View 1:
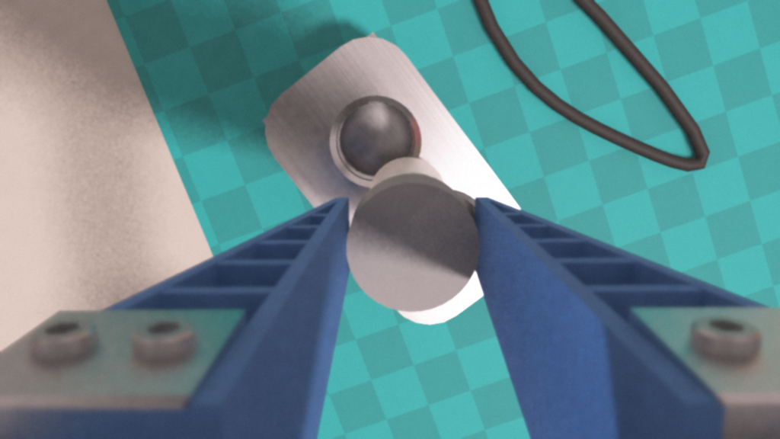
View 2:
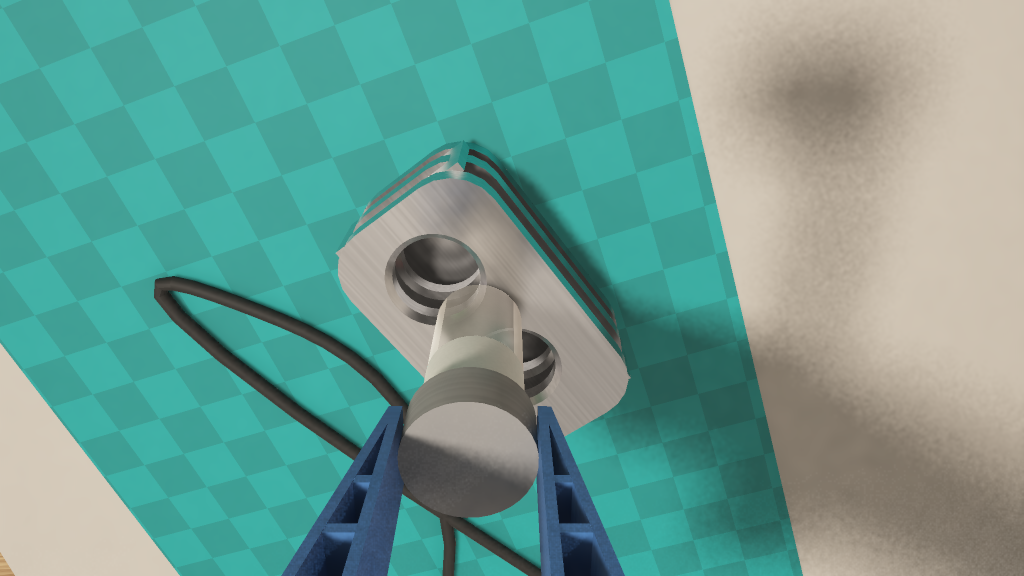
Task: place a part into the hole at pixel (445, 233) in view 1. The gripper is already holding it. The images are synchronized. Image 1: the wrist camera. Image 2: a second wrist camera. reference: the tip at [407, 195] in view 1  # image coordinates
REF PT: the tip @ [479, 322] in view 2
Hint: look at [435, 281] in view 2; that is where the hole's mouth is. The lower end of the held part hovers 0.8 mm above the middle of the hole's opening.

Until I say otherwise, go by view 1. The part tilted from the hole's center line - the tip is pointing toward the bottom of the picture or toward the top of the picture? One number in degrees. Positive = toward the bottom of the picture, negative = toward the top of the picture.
-3.3
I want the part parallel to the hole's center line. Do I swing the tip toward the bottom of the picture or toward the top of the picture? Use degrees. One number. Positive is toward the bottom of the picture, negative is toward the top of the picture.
3.3
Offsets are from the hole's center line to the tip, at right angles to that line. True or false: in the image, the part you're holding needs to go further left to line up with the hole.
False
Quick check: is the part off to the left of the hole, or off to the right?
It's off to the left.
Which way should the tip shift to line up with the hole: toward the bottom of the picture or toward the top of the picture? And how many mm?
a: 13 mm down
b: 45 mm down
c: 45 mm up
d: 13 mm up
a
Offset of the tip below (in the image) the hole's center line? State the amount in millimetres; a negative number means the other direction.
-13
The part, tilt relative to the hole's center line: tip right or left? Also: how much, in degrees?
right, 1.2 deg
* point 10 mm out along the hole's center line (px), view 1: [448, 239]
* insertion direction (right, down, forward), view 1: [-0.01, -0.16, 0.99]
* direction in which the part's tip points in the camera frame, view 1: [0.01, -0.22, 0.98]
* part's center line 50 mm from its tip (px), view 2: [472, 414]
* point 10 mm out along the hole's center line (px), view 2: [431, 296]
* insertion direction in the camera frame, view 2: [0.02, -0.46, 0.89]
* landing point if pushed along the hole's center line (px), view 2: [479, 320]
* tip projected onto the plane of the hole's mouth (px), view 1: [407, 194]
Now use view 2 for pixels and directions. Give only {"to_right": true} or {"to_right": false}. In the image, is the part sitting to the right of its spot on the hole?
{"to_right": true}
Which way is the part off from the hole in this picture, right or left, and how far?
Right, 15 mm
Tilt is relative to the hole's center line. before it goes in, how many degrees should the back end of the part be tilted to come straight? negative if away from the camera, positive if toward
-3.4°
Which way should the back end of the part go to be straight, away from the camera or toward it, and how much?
Away from the camera, 3.4 degrees.
